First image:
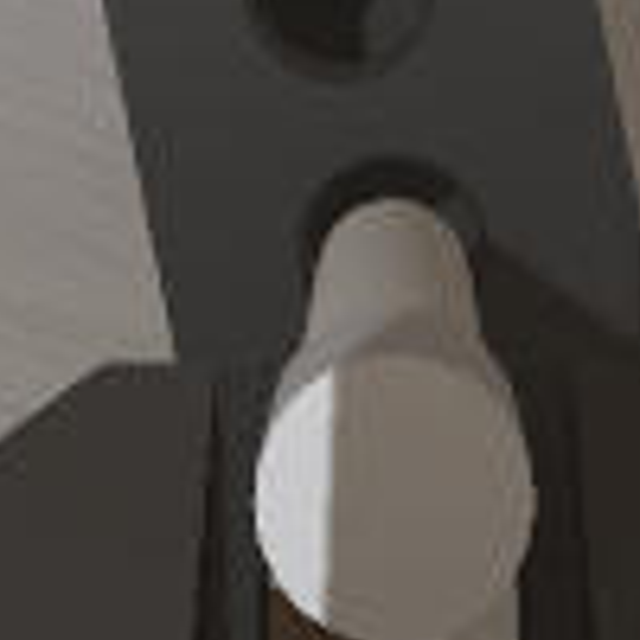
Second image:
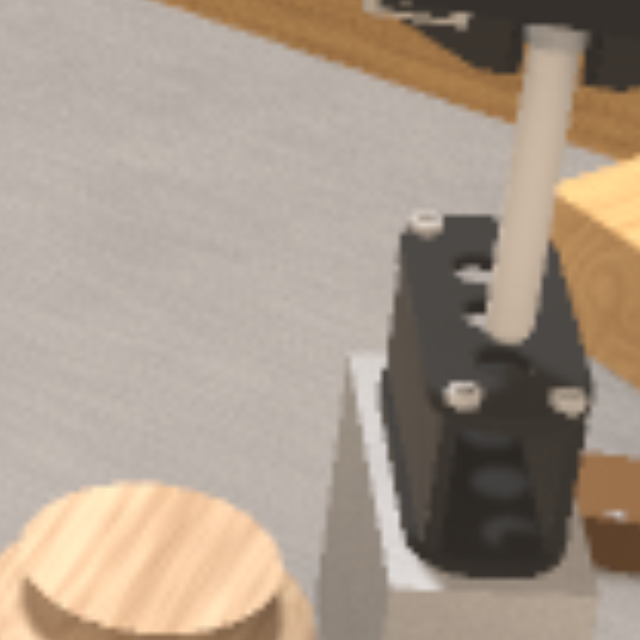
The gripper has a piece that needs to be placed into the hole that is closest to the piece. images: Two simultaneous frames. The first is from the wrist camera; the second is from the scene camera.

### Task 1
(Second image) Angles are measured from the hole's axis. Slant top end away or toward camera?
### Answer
toward
